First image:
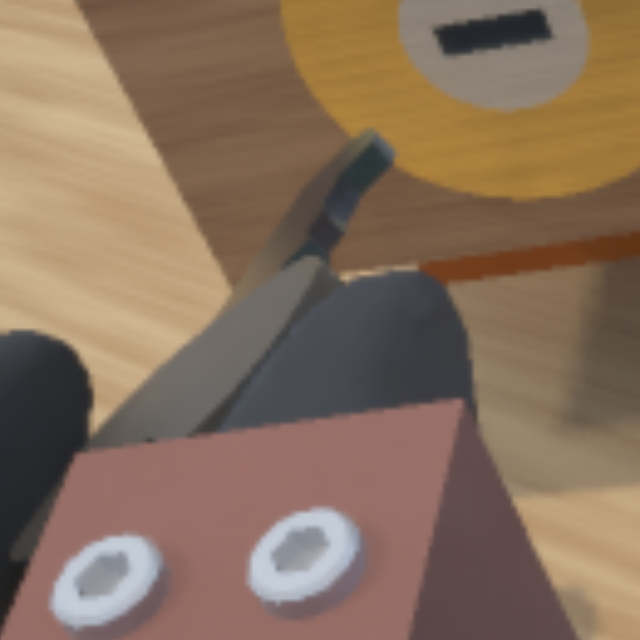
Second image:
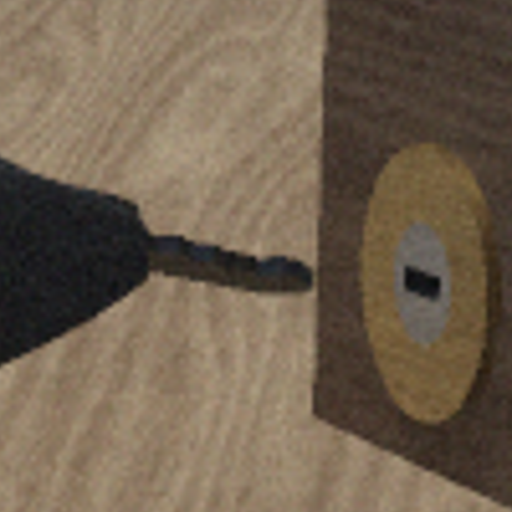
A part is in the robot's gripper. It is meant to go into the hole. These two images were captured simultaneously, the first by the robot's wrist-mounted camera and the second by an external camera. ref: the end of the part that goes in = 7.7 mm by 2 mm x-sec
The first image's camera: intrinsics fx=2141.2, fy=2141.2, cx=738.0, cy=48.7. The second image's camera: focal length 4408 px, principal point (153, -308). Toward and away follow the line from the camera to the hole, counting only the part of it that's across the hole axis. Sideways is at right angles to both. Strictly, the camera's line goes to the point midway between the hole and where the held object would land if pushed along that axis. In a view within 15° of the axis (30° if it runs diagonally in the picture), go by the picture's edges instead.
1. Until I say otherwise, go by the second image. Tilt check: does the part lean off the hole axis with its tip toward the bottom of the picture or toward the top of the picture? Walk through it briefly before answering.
Tip at (309, 281)
20 mm back along its center line: (151, 250)
If it were straight, that would be at (143, 289)
The difference has a component of 38.7 px toward the top of the picture
At about 9.24 px/mm, that's 38.7 / 9.24 = 4.2 mm
Its tail end leans asin(4.2 / 20) = 12° that way, so its tip points toward the bottom of the picture
Answer: down
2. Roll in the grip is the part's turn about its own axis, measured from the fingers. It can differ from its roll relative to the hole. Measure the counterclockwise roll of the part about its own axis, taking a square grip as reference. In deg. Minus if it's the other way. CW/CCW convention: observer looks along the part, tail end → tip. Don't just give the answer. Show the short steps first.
Across its tip, its midline runs from (309, 273) to (309, 290)
Square in the fingers, that would run from (311, 272) to (306, 290)
So it's rolled about 27° counterclockwise
Answer: 27
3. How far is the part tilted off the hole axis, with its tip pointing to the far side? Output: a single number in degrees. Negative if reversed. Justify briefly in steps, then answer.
If it were straight, the part would be seen about 65° from end-on
It's seen about 61° from end-on
Its tail end leans 65 - 61 = 4° to the near side, so its tip points to the far side
Answer: 4
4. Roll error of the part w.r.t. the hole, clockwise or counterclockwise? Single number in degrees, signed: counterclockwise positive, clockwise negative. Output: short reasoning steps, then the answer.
Across its tip, its midline runs from (309, 273) to (309, 290)
Matched to the hole, that would run from (311, 272) to (307, 290)
So it's rolled about 26° counterclockwise
Answer: 26
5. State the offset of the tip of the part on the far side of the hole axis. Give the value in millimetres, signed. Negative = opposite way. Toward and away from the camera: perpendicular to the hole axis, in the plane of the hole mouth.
7.1
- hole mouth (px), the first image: (493, 32)
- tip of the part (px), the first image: (367, 146)
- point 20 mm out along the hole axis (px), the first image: (431, 217)
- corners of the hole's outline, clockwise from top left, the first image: (431, 26), (542, 7), (555, 39), (444, 57)
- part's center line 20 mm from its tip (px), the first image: (271, 293)
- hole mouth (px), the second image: (422, 283)
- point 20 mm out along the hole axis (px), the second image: (258, 291)
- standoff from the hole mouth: 10.4 mm
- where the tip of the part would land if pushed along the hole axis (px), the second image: (393, 277)
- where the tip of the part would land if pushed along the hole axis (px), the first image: (402, 55)
